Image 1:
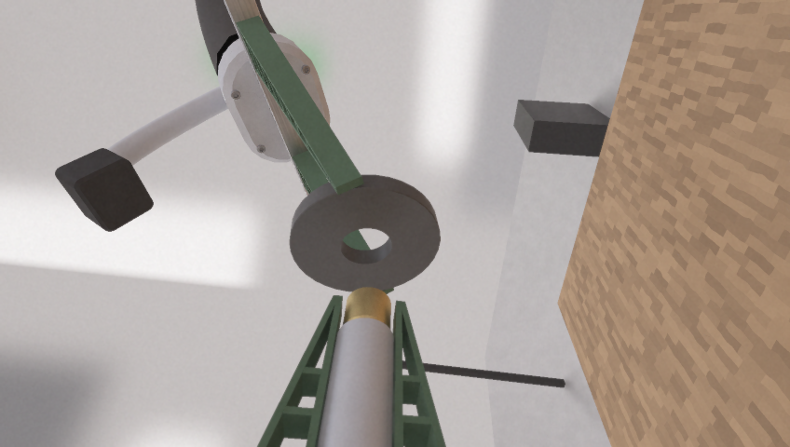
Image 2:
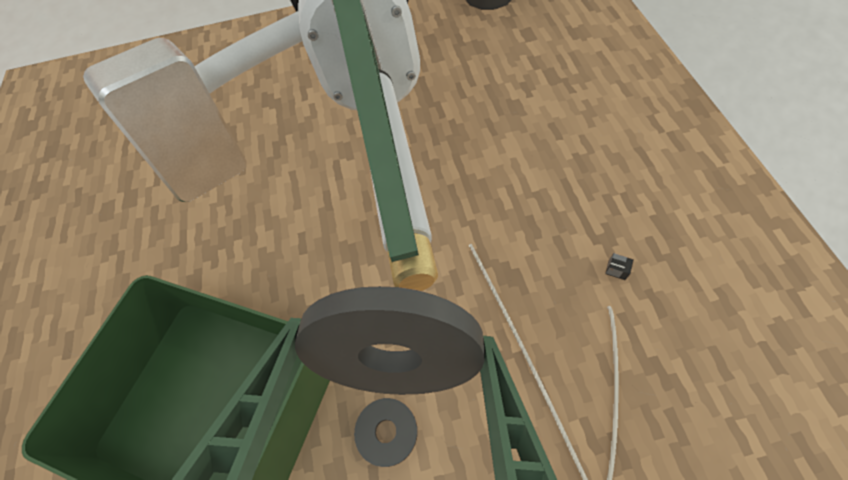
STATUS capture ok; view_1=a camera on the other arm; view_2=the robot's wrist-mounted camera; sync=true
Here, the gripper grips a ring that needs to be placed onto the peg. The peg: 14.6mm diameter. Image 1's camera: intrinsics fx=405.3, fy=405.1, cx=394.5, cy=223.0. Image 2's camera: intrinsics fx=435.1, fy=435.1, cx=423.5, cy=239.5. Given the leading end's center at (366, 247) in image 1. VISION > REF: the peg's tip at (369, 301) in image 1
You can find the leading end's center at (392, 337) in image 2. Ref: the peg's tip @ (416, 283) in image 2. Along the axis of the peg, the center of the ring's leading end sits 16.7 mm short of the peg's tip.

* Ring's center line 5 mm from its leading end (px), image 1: (365, 236)
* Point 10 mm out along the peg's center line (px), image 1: (370, 282)
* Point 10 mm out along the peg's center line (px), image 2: (422, 311)
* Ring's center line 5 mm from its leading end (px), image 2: (390, 353)
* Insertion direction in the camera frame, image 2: [-0.20, -0.80, 0.57]
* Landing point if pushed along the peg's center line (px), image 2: (384, 287)
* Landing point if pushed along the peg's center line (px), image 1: (362, 276)
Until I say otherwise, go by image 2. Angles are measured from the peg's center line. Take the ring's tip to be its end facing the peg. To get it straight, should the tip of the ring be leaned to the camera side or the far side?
Lean it 6° to the camera side.
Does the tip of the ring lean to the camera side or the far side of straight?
It leans to the far side, by 6°.
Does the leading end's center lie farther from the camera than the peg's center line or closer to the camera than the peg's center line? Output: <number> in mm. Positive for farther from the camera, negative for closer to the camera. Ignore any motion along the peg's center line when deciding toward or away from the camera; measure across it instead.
-2
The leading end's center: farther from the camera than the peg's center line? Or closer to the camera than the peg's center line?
Closer
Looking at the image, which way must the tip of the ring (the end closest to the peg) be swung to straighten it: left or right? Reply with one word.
left
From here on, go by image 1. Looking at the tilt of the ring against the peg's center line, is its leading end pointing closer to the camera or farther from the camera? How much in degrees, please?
13° farther
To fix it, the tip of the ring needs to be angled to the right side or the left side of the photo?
It needs to be angled to the left side.
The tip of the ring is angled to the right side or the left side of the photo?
It is angled to the right side.
